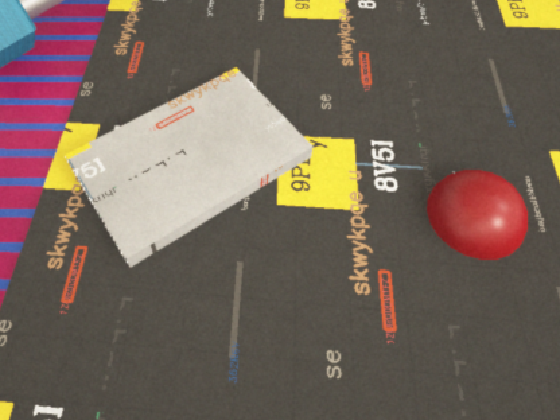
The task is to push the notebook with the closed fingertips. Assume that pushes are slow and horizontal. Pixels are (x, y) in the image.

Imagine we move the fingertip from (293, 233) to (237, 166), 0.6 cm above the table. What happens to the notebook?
It slides, and turns counterclockwise by about 10° (seen from above).
